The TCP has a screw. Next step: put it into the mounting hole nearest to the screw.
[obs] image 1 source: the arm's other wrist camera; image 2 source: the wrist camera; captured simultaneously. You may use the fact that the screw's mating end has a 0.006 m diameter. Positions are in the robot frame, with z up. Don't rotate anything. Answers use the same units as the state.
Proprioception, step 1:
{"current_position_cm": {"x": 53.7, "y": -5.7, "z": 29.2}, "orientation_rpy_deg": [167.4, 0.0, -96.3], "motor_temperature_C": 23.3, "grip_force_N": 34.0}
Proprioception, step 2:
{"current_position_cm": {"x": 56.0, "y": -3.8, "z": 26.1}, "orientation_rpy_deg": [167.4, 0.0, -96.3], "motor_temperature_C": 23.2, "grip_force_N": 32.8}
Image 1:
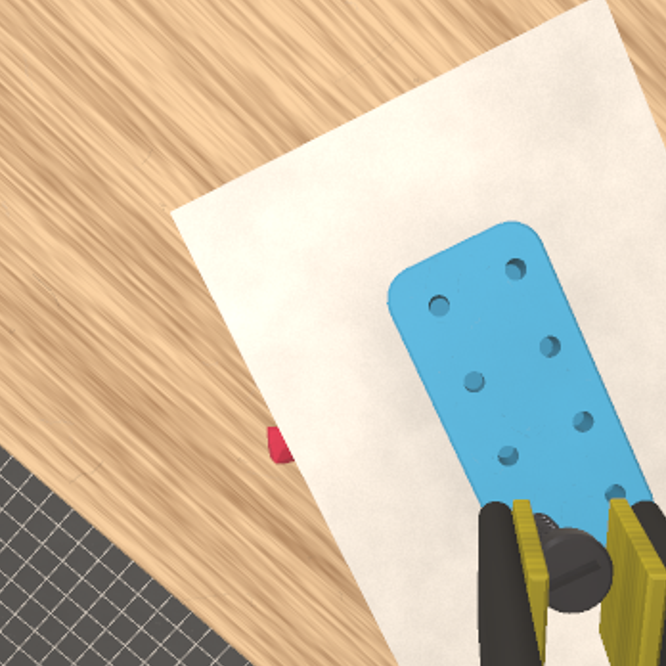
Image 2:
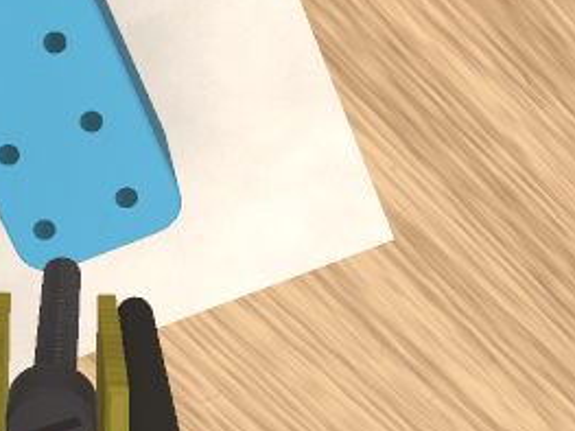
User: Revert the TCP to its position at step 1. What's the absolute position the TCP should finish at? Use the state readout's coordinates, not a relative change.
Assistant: {"x": 53.7, "y": -5.7, "z": 29.2}
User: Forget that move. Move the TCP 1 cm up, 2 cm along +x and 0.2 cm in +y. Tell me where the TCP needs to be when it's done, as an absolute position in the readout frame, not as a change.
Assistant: {"x": 58.0, "y": -3.6, "z": 27.1}
